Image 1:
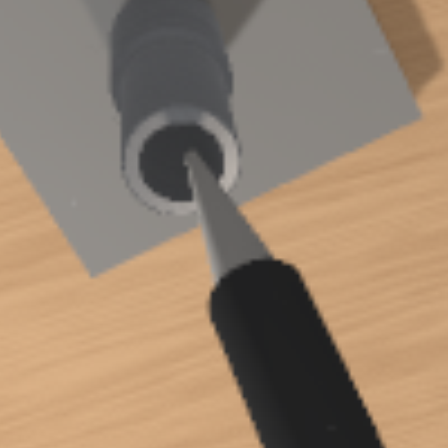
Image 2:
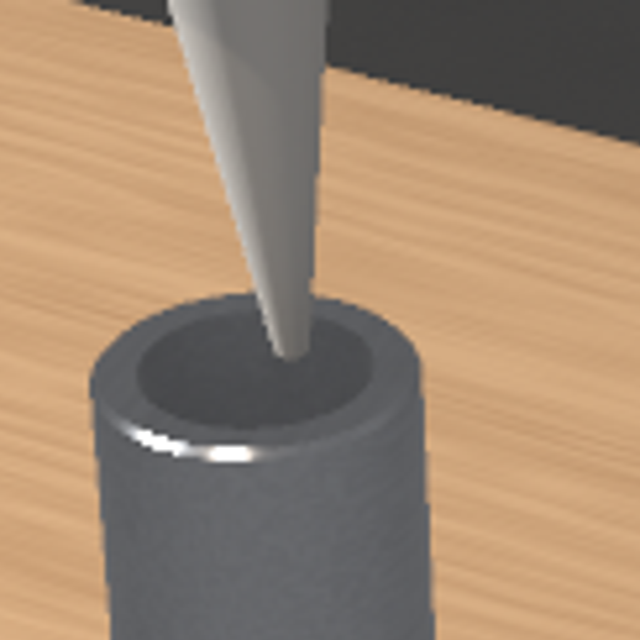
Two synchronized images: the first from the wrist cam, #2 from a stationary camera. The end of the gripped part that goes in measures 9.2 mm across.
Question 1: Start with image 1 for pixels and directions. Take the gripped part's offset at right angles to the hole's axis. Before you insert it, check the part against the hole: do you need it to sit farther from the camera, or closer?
Farther

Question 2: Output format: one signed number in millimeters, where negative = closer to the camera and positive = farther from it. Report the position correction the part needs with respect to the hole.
1.3

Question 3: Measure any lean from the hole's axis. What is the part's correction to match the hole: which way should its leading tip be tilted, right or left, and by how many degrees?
Right, 10 degrees

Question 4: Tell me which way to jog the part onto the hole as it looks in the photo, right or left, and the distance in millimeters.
Left, 1.4 millimeters

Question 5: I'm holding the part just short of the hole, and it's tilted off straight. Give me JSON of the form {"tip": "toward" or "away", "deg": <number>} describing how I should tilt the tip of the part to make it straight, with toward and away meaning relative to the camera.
{"tip": "away", "deg": 14}

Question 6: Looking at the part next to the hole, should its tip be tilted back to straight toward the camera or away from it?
Its tip should be tilted back away from the camera.
